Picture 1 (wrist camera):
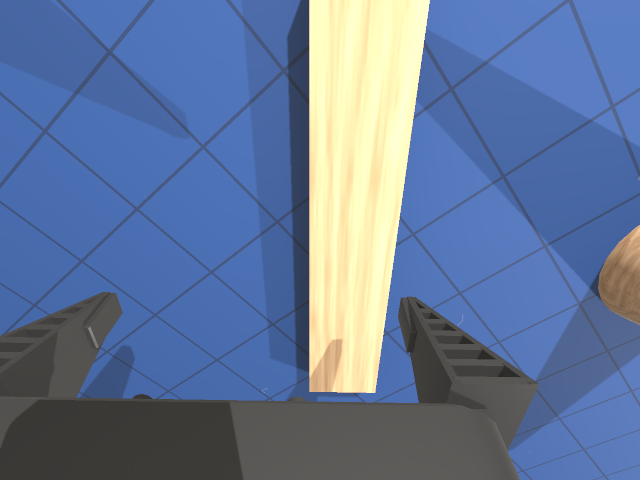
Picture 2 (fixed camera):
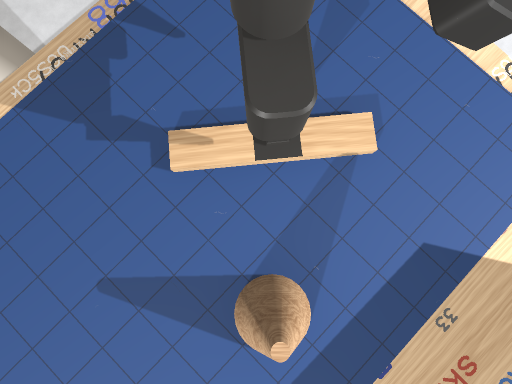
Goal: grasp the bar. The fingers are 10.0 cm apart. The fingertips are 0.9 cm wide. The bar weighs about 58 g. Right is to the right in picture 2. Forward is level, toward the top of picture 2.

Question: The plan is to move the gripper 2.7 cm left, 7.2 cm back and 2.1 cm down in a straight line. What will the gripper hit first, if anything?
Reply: Nothing
